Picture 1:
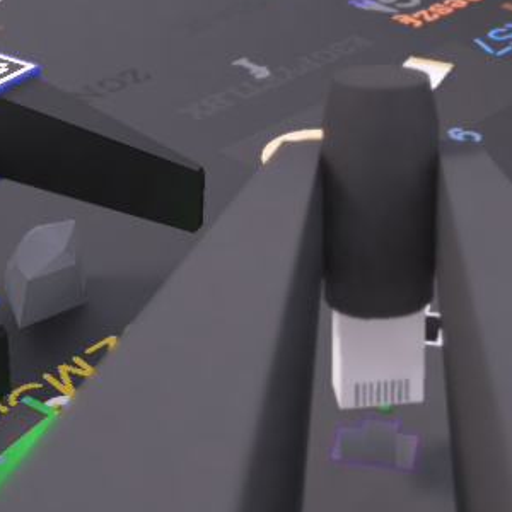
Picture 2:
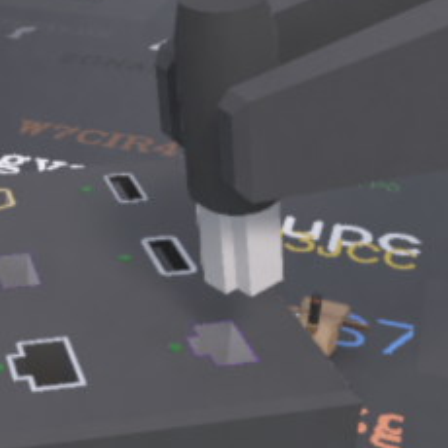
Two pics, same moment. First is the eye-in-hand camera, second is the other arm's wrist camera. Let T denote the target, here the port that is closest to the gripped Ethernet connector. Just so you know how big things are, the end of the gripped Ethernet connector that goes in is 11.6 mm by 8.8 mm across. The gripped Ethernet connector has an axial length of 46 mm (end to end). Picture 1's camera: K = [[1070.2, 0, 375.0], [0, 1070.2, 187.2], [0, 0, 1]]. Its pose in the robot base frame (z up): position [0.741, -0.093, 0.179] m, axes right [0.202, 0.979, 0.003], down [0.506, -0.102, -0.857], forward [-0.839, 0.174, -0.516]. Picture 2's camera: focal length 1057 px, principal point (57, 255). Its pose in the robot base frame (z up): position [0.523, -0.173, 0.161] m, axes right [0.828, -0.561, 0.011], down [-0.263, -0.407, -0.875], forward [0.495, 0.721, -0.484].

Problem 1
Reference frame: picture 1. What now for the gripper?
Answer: Swing the gripped Ethernet connector's tail end 10° closer to the camera, pivoting on its tip. Roll it 21° clockwise, as seen from its tail end. Move the gripped Ethernet connector 2 mm farther from the camera. Then guide it straight in.
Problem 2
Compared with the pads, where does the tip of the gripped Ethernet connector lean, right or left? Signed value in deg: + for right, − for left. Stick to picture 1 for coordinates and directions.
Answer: -1
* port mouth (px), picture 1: (374, 447)
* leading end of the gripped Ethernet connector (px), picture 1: (377, 393)
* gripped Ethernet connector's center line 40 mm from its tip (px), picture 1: (380, 121)
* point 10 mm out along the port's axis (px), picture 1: (375, 396)
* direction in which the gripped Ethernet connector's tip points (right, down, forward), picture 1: [-0.01, 0.93, 0.36]
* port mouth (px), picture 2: (224, 343)
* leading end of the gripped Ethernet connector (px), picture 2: (242, 274)
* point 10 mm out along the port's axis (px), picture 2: (230, 290)
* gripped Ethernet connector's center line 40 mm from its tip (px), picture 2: (224, 37)
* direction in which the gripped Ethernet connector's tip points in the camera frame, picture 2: [0.15, 0.83, 0.53]
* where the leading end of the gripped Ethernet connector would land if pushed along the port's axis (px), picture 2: (234, 339)
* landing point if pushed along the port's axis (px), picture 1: (377, 457)
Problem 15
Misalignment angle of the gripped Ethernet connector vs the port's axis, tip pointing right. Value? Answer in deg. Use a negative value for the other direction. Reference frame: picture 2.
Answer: 9
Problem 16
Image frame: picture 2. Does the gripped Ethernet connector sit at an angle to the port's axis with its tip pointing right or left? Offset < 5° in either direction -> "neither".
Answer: right
